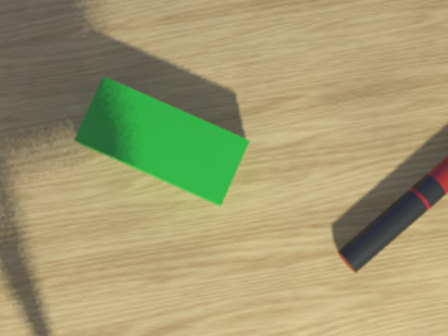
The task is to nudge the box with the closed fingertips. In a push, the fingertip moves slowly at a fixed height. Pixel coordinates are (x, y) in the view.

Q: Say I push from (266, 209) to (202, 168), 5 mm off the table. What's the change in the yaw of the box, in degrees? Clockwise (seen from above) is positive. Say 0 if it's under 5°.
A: 0
